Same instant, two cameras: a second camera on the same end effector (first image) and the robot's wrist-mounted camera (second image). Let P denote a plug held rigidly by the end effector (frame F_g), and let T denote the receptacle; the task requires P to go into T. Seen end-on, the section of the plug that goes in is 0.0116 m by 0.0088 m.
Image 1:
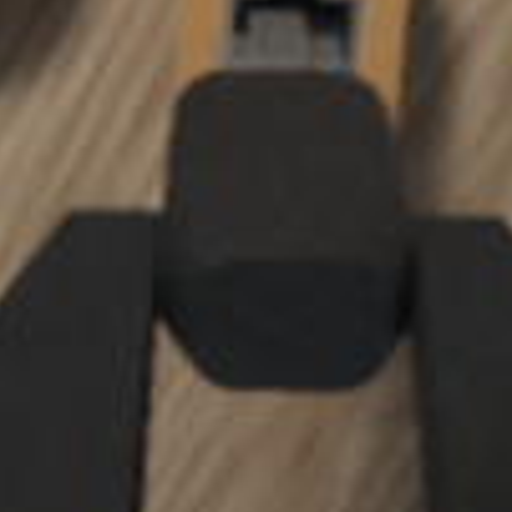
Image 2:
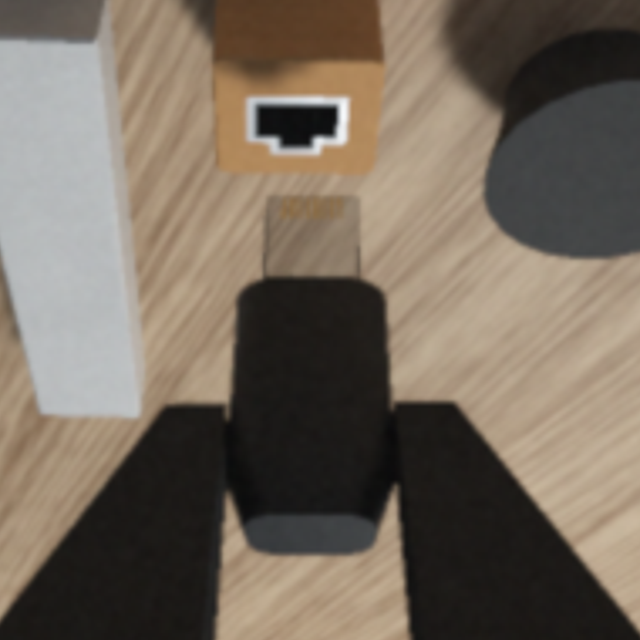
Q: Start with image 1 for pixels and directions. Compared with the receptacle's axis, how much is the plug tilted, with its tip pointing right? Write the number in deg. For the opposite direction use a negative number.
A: -1
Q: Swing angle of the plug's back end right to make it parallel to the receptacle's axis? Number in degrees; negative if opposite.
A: -1
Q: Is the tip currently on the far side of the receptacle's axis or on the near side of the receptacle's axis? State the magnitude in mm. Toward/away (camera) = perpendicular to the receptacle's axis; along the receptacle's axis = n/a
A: 2 mm to the near side
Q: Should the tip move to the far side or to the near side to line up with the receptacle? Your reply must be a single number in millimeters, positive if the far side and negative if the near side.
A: 2
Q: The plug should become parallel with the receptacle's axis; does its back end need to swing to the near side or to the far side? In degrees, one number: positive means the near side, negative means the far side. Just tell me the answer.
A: 0
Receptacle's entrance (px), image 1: [292, 28]
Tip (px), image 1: [274, 68]
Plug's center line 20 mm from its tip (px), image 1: [280, 166]
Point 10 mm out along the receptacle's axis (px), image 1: [294, 66]
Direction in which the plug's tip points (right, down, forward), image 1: [-0.02, -0.26, 0.97]
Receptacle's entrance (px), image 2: [296, 120]
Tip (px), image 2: [312, 211]
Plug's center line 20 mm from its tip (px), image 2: [311, 342]
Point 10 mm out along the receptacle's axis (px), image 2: [296, 173]
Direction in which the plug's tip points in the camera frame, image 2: [0.01, -0.73, 0.68]
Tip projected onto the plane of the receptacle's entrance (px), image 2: [311, 129]
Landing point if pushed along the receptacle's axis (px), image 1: [273, 11]
